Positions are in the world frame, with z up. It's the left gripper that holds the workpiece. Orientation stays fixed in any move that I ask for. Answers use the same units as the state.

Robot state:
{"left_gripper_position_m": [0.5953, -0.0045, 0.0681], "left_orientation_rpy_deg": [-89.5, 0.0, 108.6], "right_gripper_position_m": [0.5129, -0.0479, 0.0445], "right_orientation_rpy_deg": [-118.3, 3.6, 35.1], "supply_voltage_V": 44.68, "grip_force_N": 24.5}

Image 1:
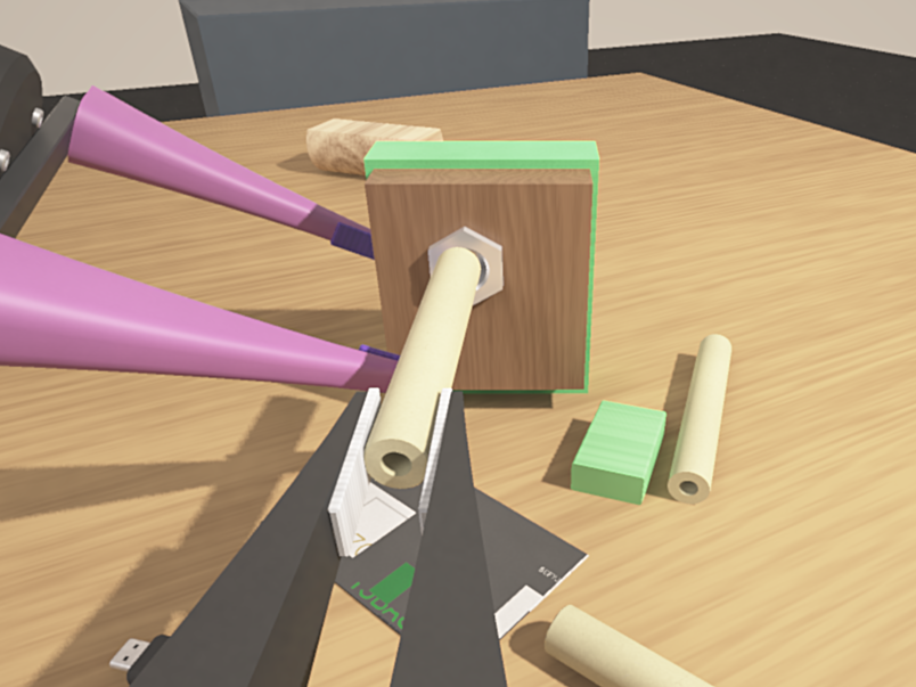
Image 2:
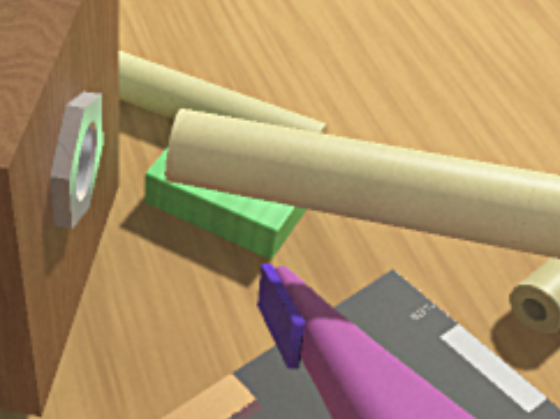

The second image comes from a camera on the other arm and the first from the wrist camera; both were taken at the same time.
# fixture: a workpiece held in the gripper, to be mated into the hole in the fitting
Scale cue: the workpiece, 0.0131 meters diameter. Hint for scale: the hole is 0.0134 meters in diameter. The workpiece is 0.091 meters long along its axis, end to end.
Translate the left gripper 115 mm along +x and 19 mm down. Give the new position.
[0.7103, -0.0045, 0.0491]
